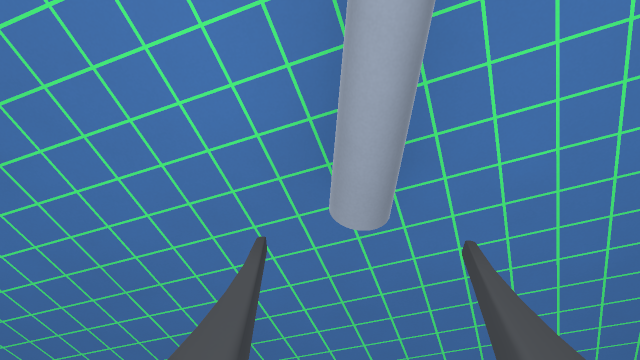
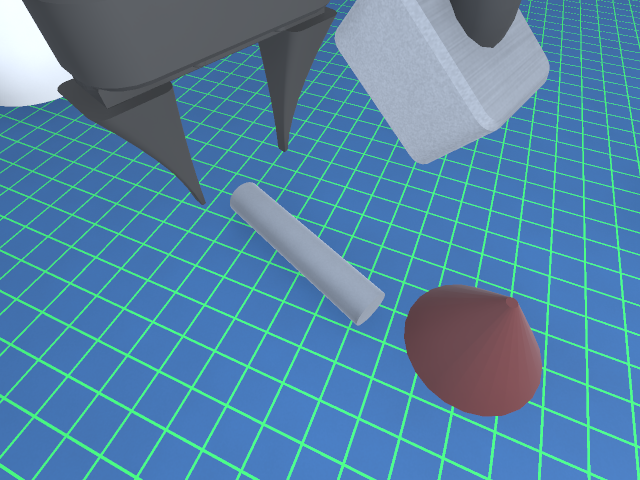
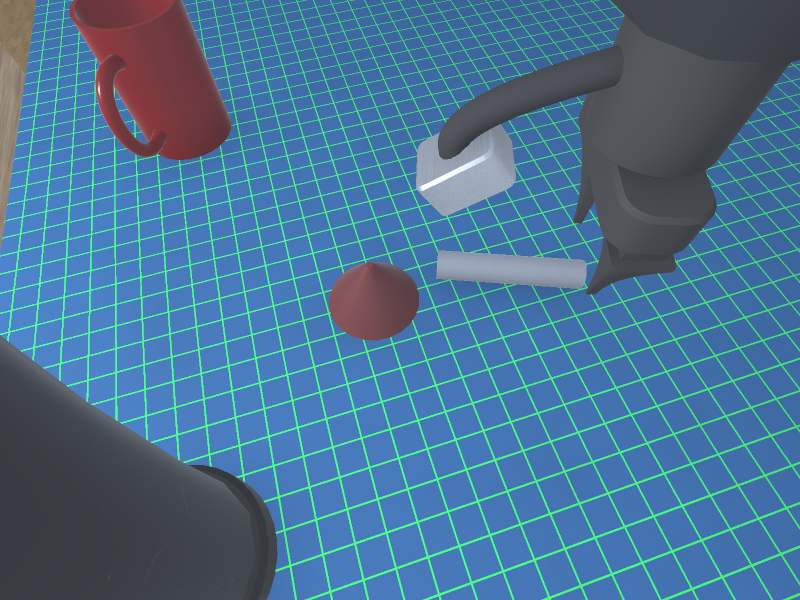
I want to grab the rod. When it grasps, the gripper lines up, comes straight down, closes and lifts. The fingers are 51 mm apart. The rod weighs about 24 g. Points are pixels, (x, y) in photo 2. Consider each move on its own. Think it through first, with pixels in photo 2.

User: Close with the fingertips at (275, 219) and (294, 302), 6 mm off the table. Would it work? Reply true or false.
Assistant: Way in: a finger hits the rod at (269, 205).
Answer: false

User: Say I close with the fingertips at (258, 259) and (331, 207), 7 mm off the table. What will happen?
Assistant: Way in: clear.
The fingers overlap it by 12 mm from their tips.
Width at the pads: 19 mm
Once gripped, the pads press on it head-on.
Weight: about 24 g
Center of mass: (300, 246), 10 mm horizontally from the middle of where it's gripped
The pads can hold that.
Answer: It's held firmly, and lifts cleanly.

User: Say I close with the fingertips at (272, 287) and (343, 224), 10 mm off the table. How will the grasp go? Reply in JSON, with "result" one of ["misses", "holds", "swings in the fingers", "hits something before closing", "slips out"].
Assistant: Way in: clear.
The fingers overlap it by 9 mm from their tips.
Width at the pads: 18 mm
Once gripped, the pads press on it about 5° from head-on.
Weight: about 24 g
Center of mass: (300, 246), 7 mm horizontally from the middle of where it's gripped
The pads can hold that.
Answer: {"result": "holds"}

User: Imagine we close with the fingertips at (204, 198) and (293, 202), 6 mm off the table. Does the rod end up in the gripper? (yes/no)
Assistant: Way in: clear.
The fingers overlap it by 13 mm from their tips.
They meet a corner or a slope.
That's too steep for friction to hold.
Answer: no

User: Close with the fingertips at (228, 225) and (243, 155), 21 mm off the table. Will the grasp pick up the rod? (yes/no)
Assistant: Way in: clear.
Between the pads: nothing. They close 2 mm short of it.
Answer: no

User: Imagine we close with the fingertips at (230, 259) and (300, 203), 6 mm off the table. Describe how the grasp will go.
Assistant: Way in: clear.
The fingers overlap it by 13 mm from their tips.
Width at the pads: 18 mm
Once gripped, the pads press on it head-on.
Weight: about 24 g
Center of mass: (300, 246), 23 mm horizontally from the middle of where it's gripped
The pads can hold that.
Answer: It's held firmly, and lifts cleanly.
